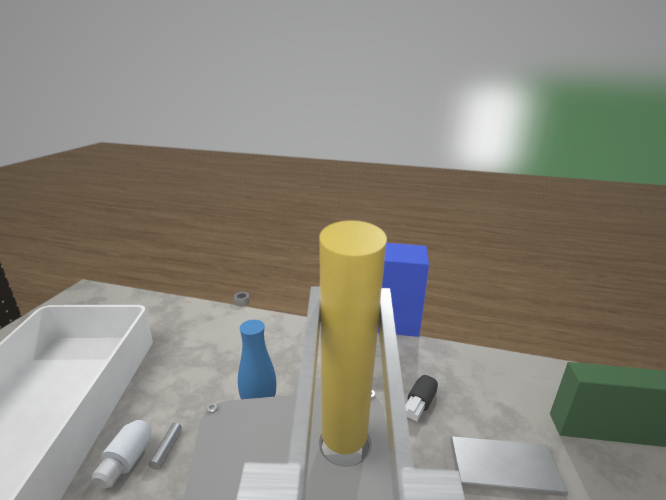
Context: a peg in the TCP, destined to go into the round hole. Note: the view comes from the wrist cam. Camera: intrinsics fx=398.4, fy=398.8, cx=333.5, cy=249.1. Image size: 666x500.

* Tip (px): (344, 432)
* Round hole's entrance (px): (345, 442)
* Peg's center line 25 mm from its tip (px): (345, 402)
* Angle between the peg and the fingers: 90°
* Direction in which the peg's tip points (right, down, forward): [-0.01, 0.84, 0.55]
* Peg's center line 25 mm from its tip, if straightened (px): (346, 396)
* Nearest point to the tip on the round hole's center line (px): (345, 432)
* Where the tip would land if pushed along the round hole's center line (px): (344, 442)
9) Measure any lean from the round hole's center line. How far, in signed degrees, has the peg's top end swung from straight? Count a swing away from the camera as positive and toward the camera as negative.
-7°
